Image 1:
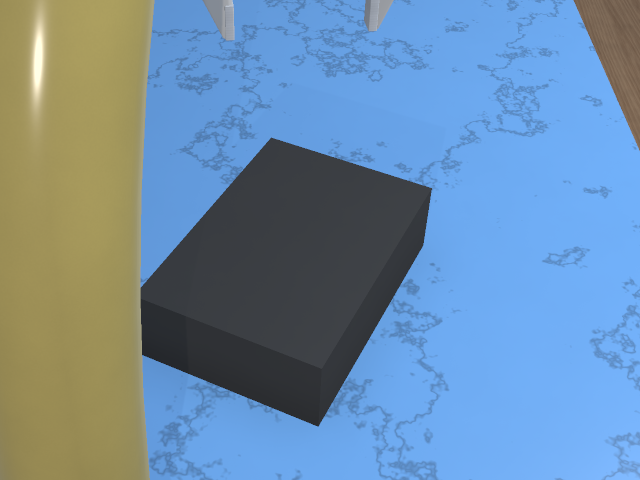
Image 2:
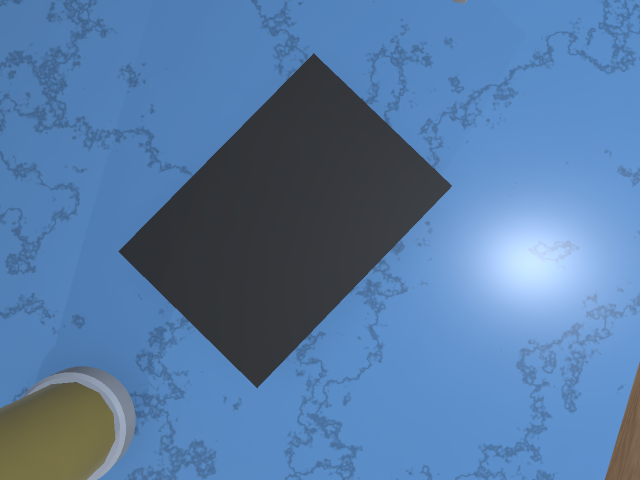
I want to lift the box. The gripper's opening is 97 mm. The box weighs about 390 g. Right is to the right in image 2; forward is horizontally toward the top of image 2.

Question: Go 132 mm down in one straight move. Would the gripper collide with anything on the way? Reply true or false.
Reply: false
